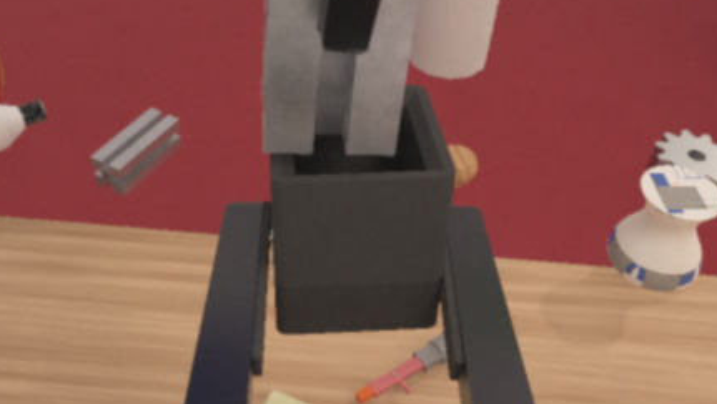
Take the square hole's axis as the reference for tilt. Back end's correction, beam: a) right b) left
b
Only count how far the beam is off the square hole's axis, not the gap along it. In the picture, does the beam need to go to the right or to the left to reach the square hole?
It needs to go to the right.
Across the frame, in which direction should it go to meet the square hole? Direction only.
right
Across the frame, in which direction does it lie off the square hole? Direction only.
left
